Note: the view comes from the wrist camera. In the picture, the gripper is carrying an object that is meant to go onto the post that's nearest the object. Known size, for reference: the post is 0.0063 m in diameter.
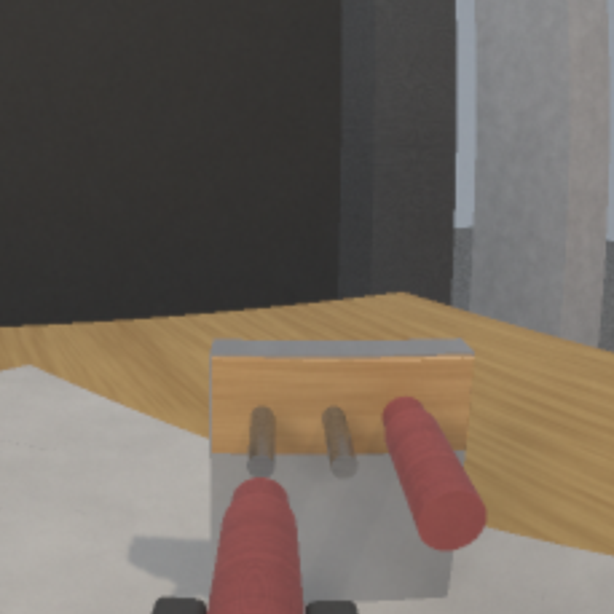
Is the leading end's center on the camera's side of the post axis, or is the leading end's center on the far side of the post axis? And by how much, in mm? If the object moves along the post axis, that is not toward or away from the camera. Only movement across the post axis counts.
0 mm
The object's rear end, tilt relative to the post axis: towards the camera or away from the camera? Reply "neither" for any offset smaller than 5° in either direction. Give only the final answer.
towards
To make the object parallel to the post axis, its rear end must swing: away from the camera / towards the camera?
away
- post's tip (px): [260, 467]
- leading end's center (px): [260, 502]
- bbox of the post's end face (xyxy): [247, 454, 274, 478]
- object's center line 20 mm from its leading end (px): [258, 541]
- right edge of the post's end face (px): [274, 467]
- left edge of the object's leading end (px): [231, 501]
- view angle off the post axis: 26°
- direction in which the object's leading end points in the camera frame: [0.02, 0.13, 0.99]
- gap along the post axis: 17 mm
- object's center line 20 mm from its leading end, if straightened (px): [258, 552]
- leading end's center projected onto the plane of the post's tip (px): [261, 466]
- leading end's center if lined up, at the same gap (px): [259, 502]
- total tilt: 7°
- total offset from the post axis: 0 mm
